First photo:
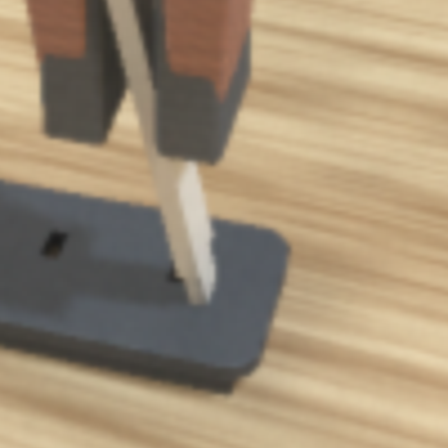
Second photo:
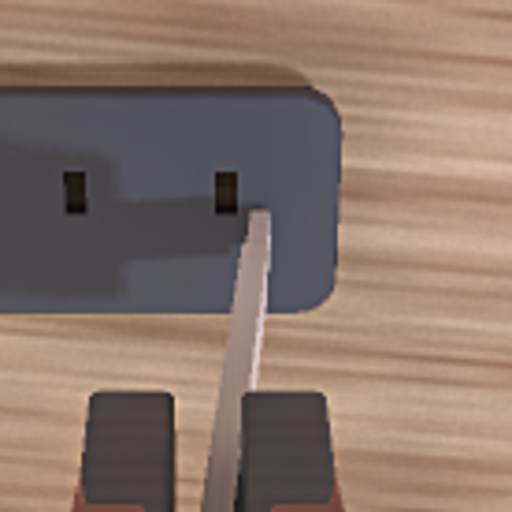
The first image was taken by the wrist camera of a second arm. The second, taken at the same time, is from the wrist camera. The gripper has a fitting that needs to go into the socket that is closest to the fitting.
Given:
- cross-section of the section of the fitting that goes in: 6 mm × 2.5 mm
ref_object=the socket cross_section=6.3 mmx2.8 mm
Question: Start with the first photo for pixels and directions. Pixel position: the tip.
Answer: (203, 289)

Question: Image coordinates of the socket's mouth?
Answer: (180, 268)

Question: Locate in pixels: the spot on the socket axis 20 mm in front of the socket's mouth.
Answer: (182, 160)

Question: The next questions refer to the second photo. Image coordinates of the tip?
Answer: (261, 228)

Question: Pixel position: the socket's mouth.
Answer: (226, 193)

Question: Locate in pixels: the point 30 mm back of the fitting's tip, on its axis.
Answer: (233, 419)

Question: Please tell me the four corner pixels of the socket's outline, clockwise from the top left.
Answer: (216, 171), (237, 171), (237, 214), (215, 214)

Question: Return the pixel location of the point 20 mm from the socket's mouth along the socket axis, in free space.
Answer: (229, 284)

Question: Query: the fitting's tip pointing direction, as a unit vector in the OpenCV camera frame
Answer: [0.14, -0.52, 0.84]

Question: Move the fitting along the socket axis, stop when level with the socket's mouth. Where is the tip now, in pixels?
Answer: (260, 224)

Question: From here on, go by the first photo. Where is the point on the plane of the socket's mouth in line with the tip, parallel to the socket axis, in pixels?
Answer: (203, 293)

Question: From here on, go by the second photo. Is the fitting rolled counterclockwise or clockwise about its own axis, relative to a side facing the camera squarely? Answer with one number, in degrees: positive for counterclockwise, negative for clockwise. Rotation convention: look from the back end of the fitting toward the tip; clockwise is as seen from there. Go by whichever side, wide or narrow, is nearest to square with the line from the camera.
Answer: 6

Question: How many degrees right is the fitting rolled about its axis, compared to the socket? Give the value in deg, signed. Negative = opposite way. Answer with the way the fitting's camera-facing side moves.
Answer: 0

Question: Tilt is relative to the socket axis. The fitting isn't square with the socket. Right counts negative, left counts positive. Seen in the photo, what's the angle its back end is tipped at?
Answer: 8°

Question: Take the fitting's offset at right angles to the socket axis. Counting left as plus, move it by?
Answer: 4.2 mm

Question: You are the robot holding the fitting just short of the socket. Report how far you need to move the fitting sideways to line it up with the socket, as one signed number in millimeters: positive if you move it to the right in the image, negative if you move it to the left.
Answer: -4.2 mm

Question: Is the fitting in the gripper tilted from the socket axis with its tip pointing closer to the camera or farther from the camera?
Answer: closer

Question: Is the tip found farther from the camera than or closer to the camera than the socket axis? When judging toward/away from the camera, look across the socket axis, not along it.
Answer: farther

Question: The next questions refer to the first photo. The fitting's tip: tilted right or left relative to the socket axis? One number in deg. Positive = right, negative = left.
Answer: 10

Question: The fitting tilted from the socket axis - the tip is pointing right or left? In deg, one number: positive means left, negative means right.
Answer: -10
